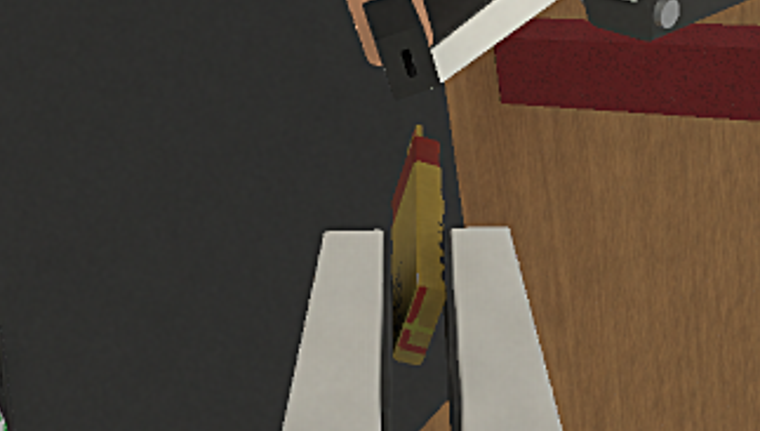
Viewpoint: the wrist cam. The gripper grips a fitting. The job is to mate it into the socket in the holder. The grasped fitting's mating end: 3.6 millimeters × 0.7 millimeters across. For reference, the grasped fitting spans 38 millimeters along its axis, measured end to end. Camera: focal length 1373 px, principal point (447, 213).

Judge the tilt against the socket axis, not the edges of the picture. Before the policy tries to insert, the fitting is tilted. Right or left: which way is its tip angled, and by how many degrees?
Right, 8 degrees
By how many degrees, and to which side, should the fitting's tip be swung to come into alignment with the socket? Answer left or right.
8 degrees, left
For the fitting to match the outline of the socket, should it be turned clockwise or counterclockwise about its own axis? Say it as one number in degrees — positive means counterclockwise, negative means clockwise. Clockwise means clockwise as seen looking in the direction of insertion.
33
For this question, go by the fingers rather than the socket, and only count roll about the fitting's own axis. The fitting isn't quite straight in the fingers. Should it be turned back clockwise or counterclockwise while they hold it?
It should be turned back counterclockwise, 18 degrees.
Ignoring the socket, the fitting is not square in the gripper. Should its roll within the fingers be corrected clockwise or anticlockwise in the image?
Anticlockwise
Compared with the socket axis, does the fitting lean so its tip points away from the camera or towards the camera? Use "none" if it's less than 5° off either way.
away
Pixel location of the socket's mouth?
(408, 63)
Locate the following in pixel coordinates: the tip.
(414, 138)
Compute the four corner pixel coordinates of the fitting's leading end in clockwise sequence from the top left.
(416, 123), (422, 125), (412, 152), (407, 151)
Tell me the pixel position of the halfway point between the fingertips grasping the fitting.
(417, 271)
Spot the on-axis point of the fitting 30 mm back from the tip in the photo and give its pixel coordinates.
(418, 279)
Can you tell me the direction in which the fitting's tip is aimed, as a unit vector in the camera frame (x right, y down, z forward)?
[-0.03, -0.49, 0.87]
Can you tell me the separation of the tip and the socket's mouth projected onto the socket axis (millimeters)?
15 mm
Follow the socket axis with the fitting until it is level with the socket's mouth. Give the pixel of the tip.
(389, 71)
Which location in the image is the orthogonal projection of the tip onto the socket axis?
(435, 129)
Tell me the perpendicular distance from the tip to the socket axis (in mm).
3 mm
